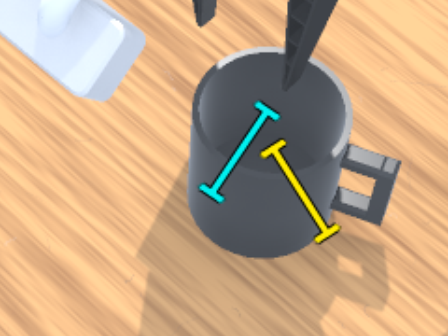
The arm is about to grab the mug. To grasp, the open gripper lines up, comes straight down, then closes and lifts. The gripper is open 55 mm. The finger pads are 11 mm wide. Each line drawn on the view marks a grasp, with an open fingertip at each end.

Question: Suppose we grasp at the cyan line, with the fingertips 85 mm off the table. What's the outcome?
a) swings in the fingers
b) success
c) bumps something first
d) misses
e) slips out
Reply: d
